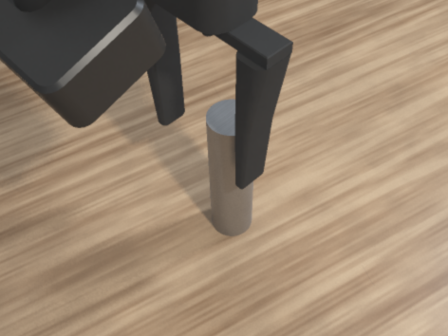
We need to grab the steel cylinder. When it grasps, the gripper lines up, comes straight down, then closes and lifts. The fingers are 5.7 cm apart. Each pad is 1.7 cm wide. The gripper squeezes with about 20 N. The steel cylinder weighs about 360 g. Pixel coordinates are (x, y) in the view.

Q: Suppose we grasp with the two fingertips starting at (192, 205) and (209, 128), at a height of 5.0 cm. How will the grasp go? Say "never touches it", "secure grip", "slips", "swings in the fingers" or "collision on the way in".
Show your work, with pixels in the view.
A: Way in: clear.
The fingers overlap it by 4.2 cm from their tips.
They meet a corner or a slope.
That's too steep for friction to hold.
Answer: slips
